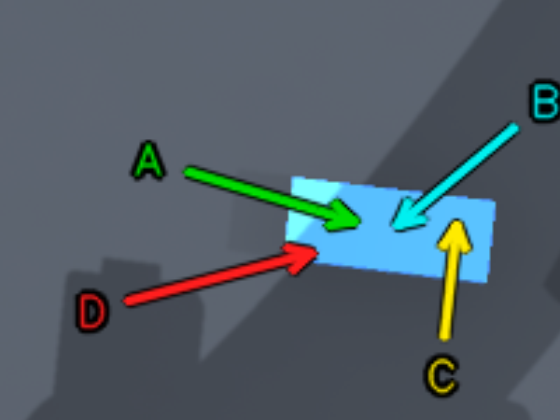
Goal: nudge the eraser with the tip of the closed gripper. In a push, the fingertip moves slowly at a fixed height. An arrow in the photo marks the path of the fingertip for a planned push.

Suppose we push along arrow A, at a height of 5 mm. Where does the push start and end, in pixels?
From [188, 171] to [353, 221]

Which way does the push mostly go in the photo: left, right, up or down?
right

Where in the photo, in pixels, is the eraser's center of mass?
[388, 231]

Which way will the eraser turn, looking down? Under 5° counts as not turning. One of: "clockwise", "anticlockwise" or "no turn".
no turn
